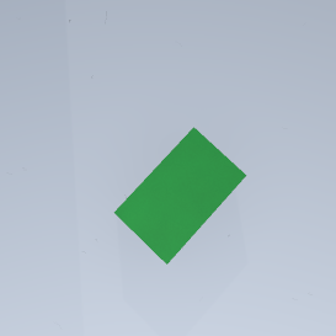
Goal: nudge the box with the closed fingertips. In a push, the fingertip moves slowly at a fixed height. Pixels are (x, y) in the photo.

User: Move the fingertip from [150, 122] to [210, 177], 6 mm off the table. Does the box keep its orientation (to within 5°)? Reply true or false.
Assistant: false
